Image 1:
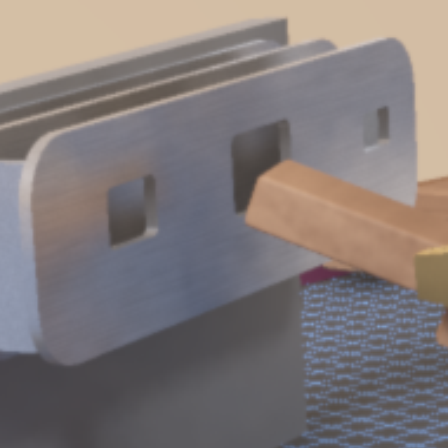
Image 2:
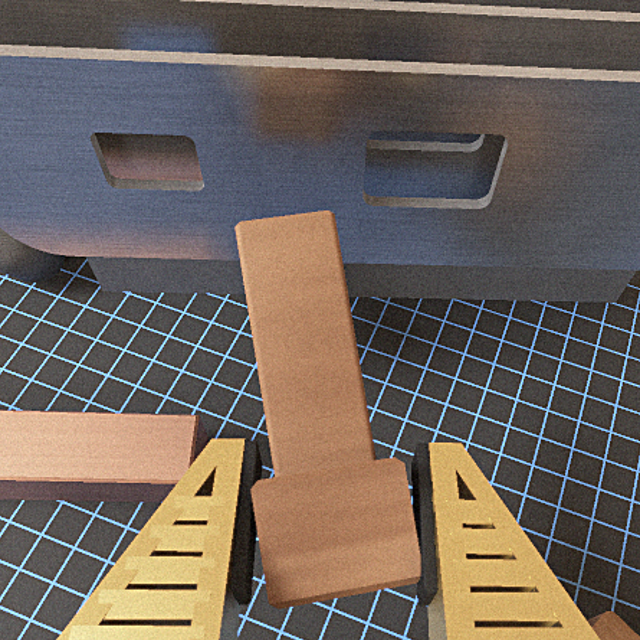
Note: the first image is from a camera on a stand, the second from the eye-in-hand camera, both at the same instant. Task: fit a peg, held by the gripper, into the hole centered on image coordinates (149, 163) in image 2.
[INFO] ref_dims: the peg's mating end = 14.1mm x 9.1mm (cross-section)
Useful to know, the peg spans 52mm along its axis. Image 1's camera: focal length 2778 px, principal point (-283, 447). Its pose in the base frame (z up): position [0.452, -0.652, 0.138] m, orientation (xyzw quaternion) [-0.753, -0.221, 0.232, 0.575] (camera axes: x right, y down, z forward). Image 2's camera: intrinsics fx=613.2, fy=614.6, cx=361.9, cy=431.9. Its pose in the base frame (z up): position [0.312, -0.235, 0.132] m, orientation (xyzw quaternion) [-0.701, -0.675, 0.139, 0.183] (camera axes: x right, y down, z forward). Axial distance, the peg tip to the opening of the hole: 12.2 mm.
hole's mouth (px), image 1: (132, 212)
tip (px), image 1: (263, 190)
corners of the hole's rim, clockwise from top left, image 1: (106, 188), (154, 173), (158, 234), (110, 251)
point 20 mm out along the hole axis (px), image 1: (243, 214)
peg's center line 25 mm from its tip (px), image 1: (406, 246)
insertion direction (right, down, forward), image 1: [-0.77, -0.07, 0.63]
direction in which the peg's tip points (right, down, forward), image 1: [-0.85, -0.39, 0.36]
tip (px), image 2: (285, 227)
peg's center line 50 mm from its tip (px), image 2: (342, 569)
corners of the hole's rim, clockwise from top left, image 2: (87, 132), (193, 135), (205, 191), (109, 188)
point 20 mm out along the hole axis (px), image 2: (129, 264)
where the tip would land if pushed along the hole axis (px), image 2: (288, 167)
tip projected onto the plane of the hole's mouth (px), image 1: (198, 189)

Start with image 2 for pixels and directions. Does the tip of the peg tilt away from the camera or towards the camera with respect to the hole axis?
towards

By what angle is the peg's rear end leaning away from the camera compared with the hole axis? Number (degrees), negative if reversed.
19

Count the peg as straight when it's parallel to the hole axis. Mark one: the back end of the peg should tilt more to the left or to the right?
left

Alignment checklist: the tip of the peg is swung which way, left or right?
left

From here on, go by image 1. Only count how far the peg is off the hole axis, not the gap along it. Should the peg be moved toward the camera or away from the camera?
toward the camera

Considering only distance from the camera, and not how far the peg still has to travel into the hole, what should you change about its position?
Move it closer to the camera

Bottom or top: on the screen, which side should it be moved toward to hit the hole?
bottom

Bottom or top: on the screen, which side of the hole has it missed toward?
top
